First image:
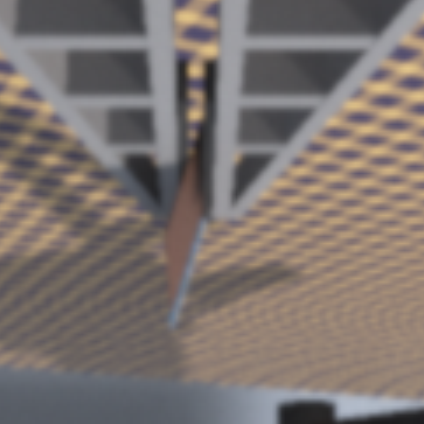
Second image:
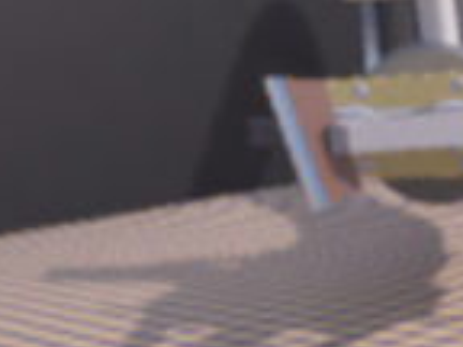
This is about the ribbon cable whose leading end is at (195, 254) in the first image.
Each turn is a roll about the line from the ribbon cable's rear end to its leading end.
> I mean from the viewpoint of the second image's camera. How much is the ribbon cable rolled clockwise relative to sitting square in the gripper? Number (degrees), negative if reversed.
-16
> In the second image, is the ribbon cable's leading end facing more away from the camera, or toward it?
toward
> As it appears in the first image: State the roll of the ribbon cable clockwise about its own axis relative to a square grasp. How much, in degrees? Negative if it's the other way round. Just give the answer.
16
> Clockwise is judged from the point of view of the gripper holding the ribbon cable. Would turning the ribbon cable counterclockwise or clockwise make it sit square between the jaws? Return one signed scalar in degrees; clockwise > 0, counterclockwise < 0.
-16
